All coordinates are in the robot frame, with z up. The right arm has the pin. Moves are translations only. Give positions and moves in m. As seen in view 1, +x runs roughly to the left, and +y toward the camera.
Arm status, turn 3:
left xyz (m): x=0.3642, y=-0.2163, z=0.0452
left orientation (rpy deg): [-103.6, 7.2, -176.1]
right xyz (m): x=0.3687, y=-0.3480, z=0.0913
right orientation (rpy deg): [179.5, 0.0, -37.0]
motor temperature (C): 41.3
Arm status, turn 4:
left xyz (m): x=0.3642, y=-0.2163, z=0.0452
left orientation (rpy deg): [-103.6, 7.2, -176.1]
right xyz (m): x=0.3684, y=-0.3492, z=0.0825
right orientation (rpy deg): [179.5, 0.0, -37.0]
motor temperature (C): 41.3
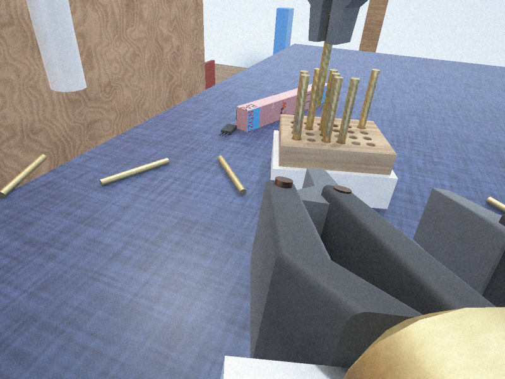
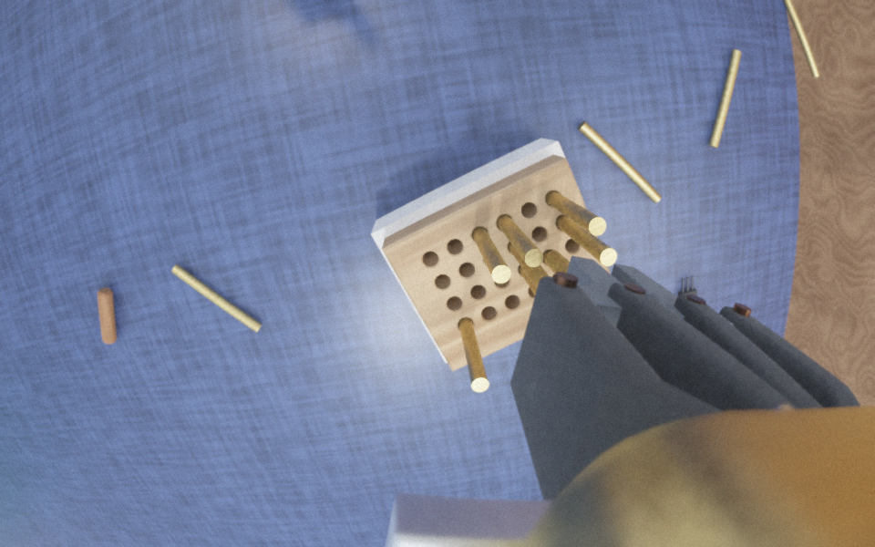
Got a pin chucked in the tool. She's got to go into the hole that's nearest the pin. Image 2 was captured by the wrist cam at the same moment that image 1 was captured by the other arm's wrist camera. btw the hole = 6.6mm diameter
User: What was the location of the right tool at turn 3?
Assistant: x=0.3687, y=-0.3480, z=0.0913
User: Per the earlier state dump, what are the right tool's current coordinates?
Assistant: x=0.3684, y=-0.3492, z=0.0825
